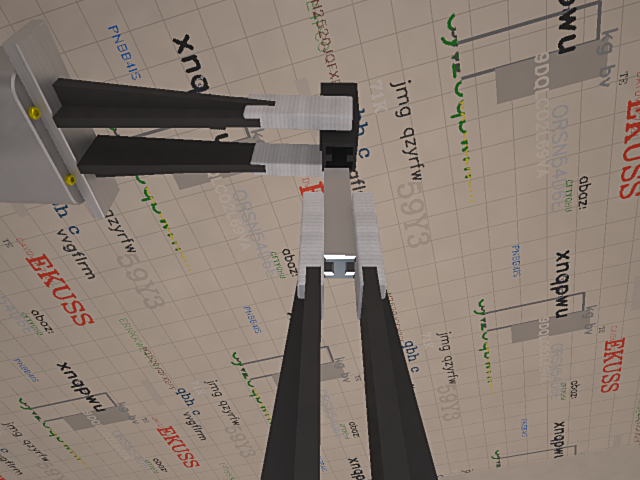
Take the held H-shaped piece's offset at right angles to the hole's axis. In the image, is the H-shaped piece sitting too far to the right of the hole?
No
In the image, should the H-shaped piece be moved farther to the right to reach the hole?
Yes
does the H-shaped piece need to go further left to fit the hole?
no
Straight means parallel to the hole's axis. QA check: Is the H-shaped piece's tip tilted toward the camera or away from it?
The tip is tilted 6° away from the camera.
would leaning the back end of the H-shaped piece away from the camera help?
yes
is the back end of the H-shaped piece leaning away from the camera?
no
